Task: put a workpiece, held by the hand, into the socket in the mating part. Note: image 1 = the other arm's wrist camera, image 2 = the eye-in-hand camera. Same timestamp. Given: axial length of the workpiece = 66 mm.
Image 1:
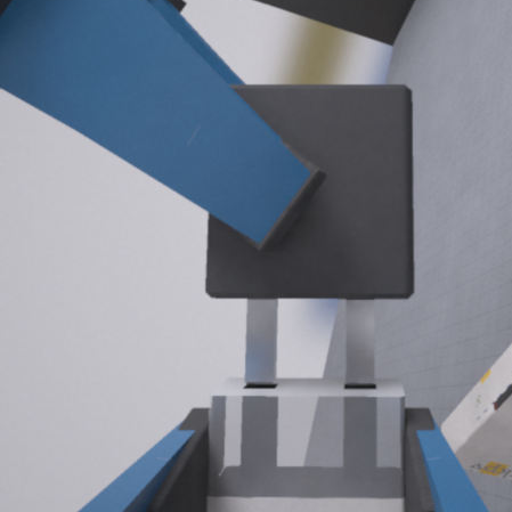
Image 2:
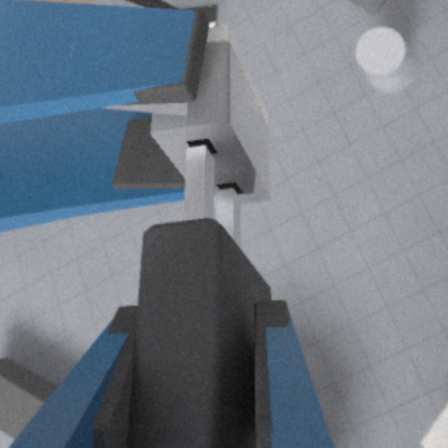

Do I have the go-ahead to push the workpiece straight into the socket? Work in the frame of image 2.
Yes. It's lined up and straight, so push it straight in.

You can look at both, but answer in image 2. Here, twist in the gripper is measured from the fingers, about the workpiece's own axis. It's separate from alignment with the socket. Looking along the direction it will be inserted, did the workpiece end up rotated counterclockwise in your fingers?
Yes

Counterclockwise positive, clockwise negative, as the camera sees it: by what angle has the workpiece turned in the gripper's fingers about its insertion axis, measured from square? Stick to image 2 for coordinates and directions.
13°

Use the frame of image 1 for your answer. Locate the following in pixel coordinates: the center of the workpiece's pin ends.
(310, 382)

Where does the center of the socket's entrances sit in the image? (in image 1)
(310, 386)

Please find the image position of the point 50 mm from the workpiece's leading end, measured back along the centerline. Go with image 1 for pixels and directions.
(313, 159)

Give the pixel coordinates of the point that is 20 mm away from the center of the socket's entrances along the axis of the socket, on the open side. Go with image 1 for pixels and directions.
(311, 294)

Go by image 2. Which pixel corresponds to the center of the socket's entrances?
(217, 169)

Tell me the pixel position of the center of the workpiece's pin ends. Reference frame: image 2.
(215, 173)

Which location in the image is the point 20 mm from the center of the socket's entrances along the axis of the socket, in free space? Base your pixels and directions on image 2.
(216, 260)

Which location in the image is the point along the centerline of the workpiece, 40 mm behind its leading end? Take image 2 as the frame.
(213, 374)

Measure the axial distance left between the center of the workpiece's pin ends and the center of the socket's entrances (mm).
1 mm

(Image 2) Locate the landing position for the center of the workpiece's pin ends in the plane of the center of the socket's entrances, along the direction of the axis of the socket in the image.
(215, 169)

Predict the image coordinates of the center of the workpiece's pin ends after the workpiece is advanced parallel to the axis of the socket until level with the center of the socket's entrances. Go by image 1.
(310, 386)
